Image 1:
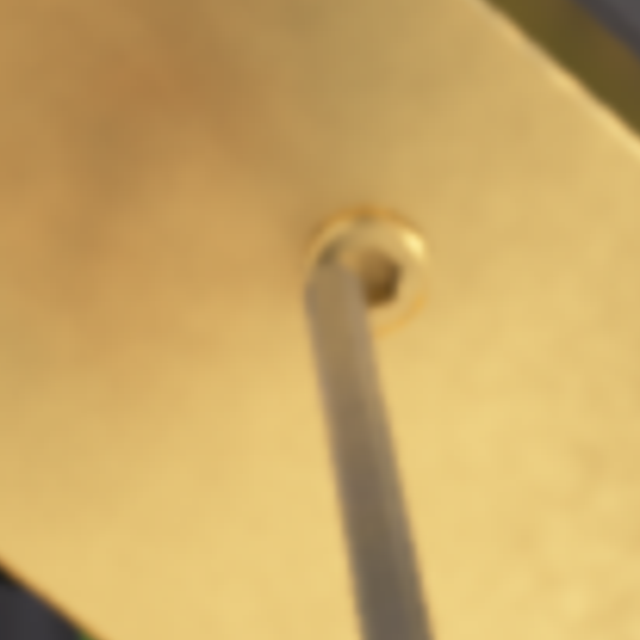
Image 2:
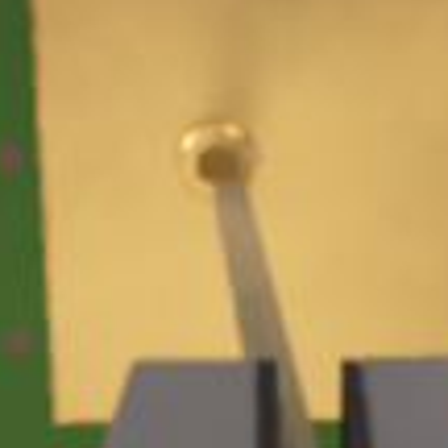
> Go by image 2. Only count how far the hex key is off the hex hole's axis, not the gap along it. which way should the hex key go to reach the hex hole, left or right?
left
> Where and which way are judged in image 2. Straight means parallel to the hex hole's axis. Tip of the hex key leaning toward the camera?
No
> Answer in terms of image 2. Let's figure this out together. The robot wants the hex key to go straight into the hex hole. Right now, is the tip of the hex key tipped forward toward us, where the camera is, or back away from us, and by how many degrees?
Back away from us, 7 degrees.
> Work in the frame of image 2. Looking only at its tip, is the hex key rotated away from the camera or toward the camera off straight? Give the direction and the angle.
Away from the camera, 7°
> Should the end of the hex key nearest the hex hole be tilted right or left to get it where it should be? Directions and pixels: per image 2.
right
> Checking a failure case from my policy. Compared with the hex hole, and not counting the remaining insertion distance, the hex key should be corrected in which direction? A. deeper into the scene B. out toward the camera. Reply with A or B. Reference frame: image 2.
B
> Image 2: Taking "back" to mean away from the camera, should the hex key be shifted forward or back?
forward
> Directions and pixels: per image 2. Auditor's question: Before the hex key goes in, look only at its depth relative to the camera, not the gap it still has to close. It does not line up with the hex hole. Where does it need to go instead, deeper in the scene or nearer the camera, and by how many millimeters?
Nearer the camera, 1.7 mm
